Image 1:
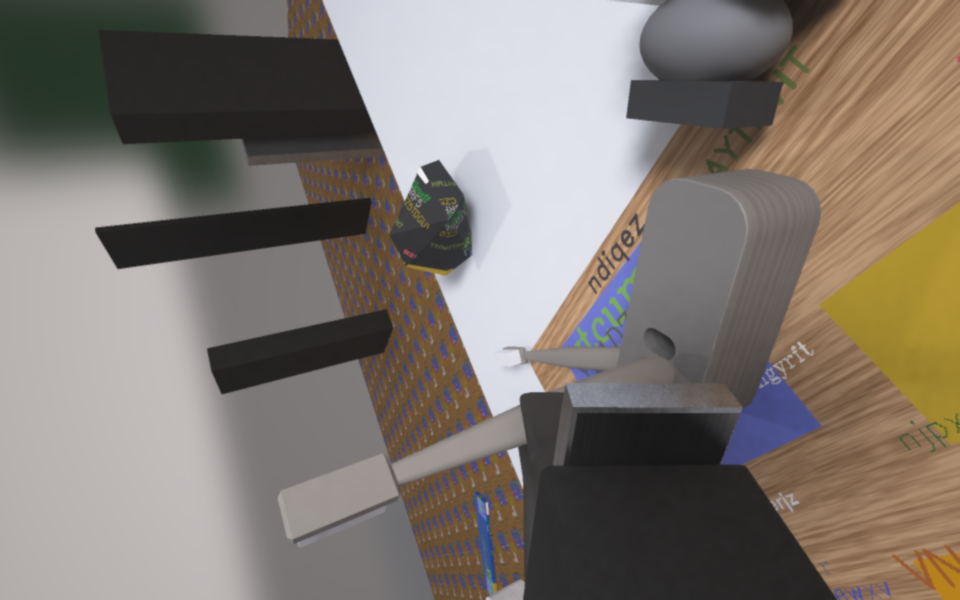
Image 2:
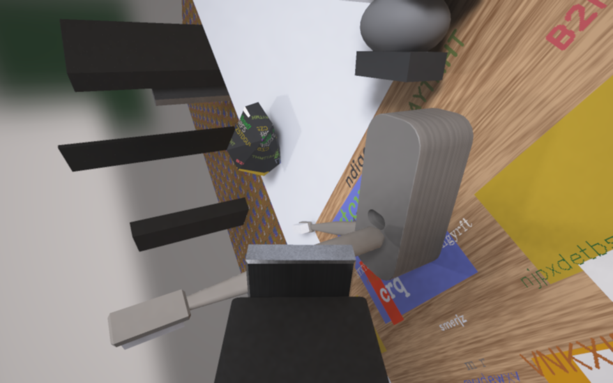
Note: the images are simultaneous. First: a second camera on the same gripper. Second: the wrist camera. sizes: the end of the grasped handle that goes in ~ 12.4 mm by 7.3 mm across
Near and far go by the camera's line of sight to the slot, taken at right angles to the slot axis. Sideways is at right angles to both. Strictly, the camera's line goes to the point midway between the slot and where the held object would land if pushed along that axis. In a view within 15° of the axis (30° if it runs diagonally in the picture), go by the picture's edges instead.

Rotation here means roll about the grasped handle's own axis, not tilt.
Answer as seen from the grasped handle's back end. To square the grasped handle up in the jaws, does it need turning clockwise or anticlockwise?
Anticlockwise
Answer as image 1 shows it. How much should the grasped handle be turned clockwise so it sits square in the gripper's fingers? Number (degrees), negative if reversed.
-23.2
